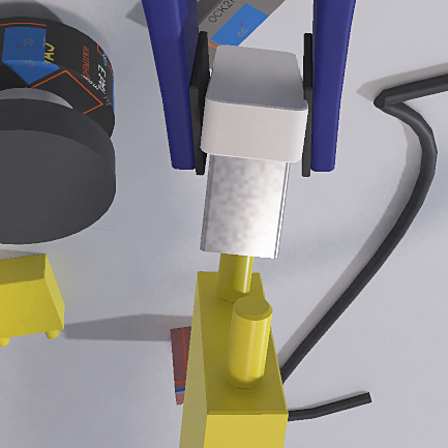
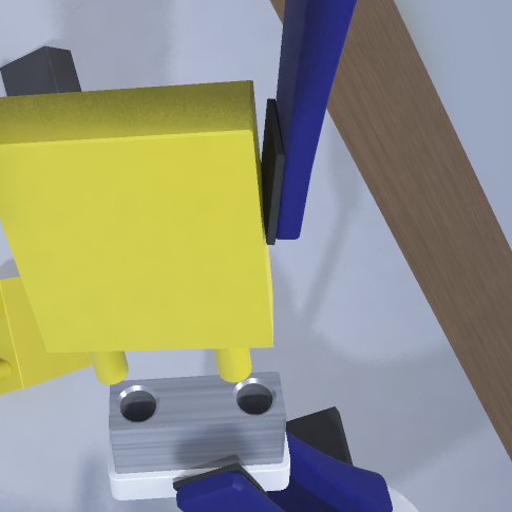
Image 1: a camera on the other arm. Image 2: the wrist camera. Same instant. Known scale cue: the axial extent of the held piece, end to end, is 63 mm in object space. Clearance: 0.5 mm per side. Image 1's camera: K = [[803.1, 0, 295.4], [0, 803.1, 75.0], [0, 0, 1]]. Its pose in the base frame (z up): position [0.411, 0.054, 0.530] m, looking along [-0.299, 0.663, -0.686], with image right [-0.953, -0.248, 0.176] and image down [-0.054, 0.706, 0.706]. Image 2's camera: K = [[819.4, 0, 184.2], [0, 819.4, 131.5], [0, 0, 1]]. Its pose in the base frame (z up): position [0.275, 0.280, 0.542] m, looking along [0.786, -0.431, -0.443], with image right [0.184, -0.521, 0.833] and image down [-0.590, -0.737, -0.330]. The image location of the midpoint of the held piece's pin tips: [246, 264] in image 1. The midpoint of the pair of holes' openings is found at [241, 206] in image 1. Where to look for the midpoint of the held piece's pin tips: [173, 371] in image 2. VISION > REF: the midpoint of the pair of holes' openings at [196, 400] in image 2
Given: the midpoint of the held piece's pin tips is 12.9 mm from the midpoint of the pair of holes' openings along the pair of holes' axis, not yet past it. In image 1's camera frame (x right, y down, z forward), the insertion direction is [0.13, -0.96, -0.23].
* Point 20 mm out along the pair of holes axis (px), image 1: [228, 311]
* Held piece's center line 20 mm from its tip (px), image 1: [234, 355]
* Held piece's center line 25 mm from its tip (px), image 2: [154, 284]
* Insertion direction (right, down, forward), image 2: [0.03, 0.80, 0.59]
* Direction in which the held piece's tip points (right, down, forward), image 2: [0.13, 0.79, 0.60]
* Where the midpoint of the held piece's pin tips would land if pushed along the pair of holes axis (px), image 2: [175, 410]
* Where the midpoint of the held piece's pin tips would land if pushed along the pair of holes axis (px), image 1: [254, 198]
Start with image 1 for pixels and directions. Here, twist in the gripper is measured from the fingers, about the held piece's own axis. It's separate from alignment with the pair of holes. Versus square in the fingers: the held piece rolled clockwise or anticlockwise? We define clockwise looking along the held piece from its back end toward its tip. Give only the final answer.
Clockwise
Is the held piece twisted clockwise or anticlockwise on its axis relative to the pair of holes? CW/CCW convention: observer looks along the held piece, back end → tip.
Clockwise
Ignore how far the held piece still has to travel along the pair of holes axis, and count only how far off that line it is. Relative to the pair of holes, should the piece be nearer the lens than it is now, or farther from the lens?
Nearer
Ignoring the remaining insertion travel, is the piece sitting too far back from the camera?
Yes.
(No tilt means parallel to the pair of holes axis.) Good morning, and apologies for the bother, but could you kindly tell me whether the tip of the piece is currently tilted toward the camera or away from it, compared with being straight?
Toward
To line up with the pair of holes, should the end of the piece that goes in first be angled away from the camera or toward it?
away
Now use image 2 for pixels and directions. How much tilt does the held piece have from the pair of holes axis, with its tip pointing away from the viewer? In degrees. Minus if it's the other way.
0
